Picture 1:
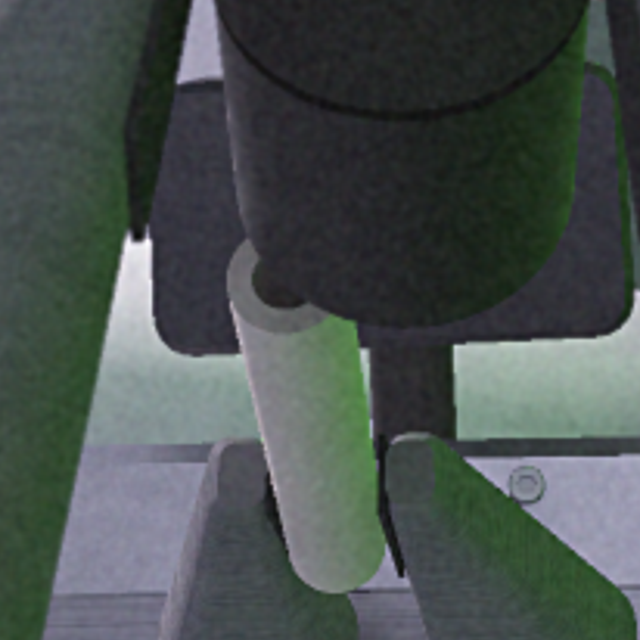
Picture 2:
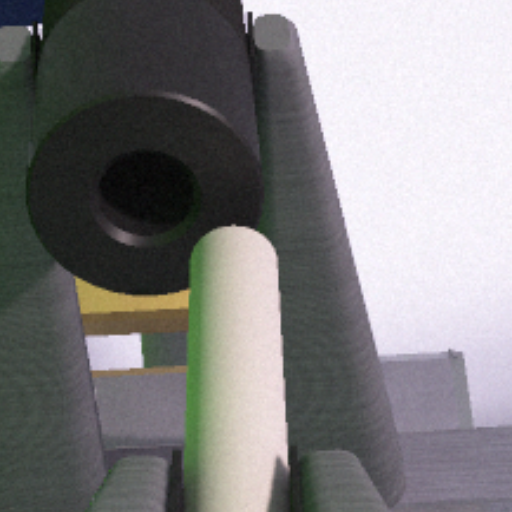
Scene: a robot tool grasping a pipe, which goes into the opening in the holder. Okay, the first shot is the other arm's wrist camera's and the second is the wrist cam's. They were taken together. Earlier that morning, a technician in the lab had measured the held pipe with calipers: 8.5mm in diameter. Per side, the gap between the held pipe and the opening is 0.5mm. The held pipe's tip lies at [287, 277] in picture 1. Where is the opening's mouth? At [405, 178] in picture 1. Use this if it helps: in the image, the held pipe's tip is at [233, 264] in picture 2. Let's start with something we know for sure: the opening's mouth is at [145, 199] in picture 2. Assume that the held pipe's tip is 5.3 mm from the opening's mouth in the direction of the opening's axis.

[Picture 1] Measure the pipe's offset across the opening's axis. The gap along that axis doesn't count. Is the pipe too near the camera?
Yes
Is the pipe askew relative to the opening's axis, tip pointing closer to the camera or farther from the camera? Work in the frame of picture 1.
closer
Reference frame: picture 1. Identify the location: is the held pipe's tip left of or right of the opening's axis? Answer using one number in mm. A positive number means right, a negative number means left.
-9
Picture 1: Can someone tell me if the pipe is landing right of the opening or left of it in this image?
It's landing left of it.
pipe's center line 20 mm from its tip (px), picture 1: [310, 398]
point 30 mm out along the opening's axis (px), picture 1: [409, 383]
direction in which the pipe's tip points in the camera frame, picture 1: [-0.04, -0.65, -0.76]
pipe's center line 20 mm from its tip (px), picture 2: [235, 378]
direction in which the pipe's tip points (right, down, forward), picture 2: [-0.03, -0.56, 0.83]
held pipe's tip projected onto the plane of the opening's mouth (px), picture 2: [231, 235]
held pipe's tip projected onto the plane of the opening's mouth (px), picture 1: [283, 237]
